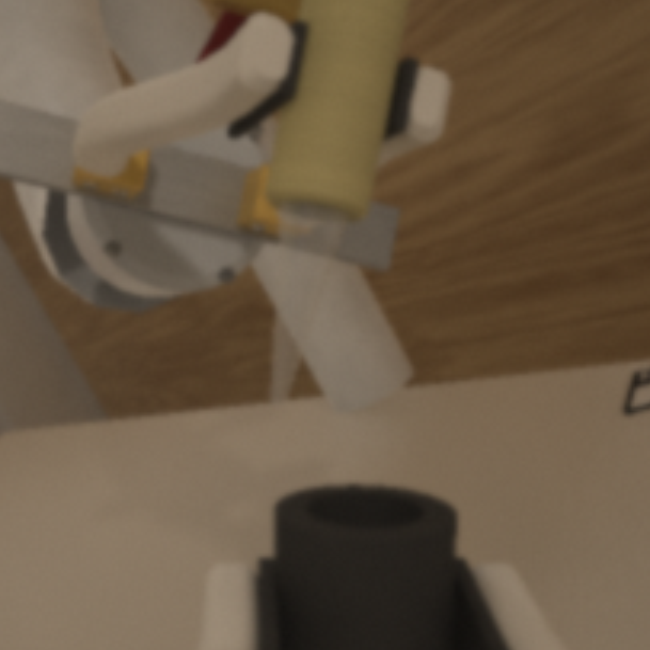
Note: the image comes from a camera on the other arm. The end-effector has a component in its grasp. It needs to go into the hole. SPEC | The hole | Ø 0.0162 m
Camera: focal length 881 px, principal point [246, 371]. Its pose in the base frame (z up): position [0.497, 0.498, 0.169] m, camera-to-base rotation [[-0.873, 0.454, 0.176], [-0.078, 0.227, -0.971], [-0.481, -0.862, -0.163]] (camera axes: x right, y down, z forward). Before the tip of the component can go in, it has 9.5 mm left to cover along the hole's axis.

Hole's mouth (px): [364, 509]
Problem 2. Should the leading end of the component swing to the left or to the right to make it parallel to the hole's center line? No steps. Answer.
Right
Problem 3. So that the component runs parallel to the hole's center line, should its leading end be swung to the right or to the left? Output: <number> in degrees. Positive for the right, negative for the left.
10
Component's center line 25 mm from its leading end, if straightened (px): [277, 253]
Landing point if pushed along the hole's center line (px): [276, 461]
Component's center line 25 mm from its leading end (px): [305, 257]
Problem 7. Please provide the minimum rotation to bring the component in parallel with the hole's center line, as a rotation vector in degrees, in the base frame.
[-9, 10, -4]
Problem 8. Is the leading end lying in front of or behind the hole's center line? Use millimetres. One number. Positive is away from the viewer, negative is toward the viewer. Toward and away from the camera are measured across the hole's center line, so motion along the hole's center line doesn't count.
25.0
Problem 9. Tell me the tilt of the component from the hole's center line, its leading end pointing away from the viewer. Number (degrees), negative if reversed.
-10
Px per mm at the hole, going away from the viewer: 2.2
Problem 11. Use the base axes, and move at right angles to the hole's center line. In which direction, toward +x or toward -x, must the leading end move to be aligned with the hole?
-x
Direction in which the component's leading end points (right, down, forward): [-0.19, 0.98, -0.01]
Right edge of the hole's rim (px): [424, 510]
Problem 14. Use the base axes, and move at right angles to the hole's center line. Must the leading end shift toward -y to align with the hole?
No
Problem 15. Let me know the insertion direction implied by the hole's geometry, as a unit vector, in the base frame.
[0.48, 0.08, -0.88]
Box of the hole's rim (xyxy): [306, 492, 424, 528]
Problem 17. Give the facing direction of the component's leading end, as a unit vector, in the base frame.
[0.61, 0.25, -0.75]
